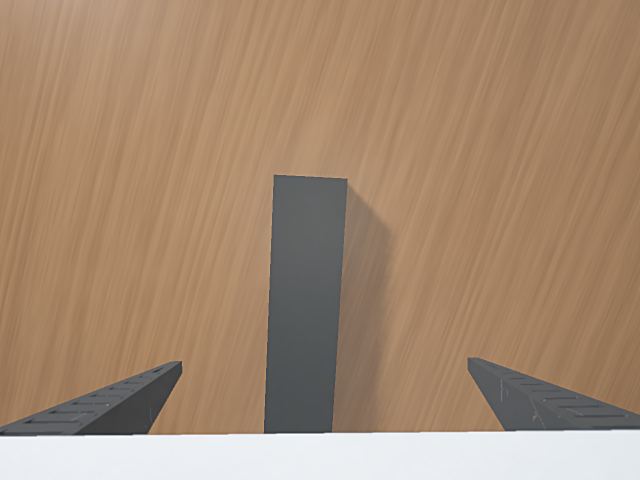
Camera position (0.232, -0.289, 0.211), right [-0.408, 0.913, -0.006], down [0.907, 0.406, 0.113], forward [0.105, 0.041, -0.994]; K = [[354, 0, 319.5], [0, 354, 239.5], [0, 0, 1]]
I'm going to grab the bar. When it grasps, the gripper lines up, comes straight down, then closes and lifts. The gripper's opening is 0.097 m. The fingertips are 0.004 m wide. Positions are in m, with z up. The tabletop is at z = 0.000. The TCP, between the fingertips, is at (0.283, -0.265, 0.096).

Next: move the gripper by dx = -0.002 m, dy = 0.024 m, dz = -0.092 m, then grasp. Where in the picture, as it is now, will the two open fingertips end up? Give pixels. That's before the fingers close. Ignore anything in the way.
(281, 308) and (442, 306)

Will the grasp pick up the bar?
No.
